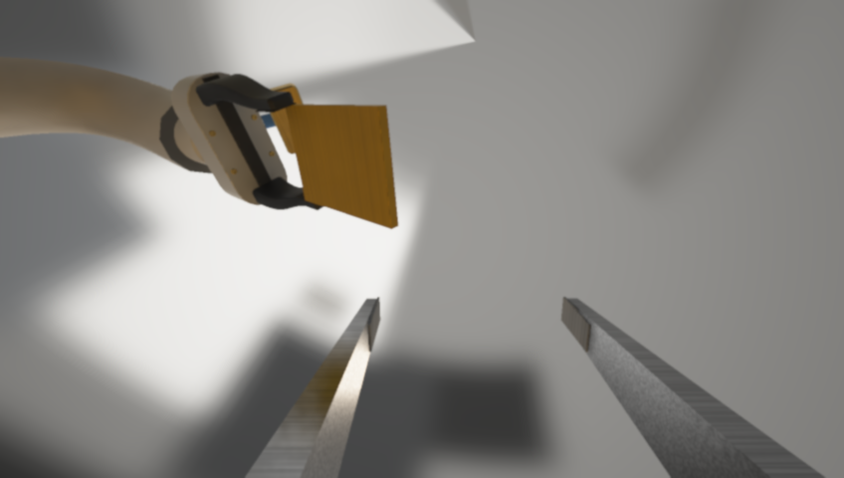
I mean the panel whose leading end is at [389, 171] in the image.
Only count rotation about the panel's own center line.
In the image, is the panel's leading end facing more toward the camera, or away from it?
Toward
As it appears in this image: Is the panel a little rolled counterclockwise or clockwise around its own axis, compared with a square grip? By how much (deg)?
Clockwise, 13°
